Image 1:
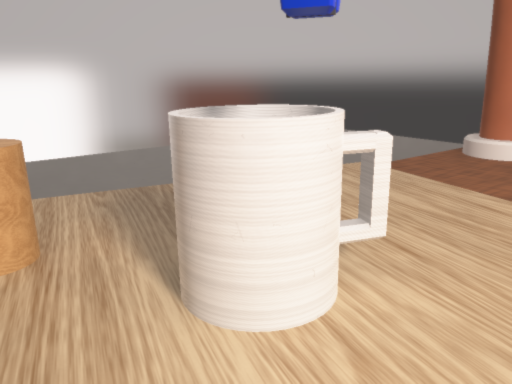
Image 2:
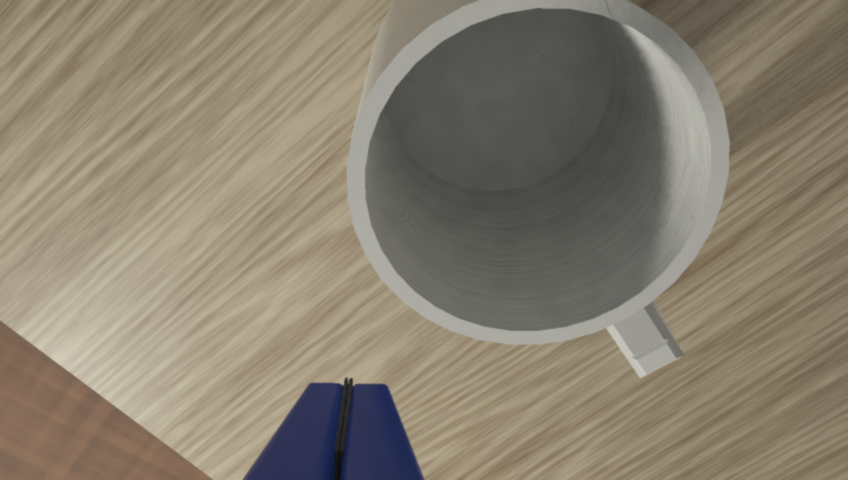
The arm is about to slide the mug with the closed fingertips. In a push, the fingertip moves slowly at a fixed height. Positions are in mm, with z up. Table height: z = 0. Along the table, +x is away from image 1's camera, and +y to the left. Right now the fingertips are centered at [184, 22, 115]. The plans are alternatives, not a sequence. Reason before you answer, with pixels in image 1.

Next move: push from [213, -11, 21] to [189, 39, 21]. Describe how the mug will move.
Center of mass: [270, 214]
Path: [374, 255] to [259, 282]
Looking along the push, its line passes 33 mm left of the center of mass.
Pushing on the left turns it clockwise.
Answer: It slides, and turns clockwise by about 45° (seen from above).

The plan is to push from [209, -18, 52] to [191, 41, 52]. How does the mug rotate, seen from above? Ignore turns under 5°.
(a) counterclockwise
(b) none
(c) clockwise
Center of mass: [270, 214]
Path: [398, 190] to [251, 206]
Looking along the push, its line passes 33 mm left of the center of mass.
Pushing on the left turns it clockwise.
Answer: c

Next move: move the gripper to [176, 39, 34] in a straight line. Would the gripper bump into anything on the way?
Path of the gripper's tip: [310, 16] to [257, 266]
Height above the table: 115 mm to 34 mm
After 37 mm, a finger hits the mug at [270, 118].
Answer: Yes

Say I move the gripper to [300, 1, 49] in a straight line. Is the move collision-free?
Path of the gripper's tip: [310, 16] to [318, 156]
Height above the table: 115 mm to 49 mm
After 65 mm, a finger hits the mug at [331, 107].
Answer: No

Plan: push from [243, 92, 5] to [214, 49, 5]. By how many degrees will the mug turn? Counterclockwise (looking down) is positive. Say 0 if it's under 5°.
Center of mass: [270, 214]
Path: [155, 263] to [236, 288]
Looking along the push, its line passes 20 mm right of the center of mass.
Pushing on the right turns it counterclockwise.
Answer: 18

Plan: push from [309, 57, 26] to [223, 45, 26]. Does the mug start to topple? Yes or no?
Center of mass: [270, 214]
Path: [229, 190] to [244, 238]
The push is 26 mm up, and the edge of the base is 36 mm past the center of mass.
Tipping takes table friction over about 1.4, and most tables have less.
Answer: No
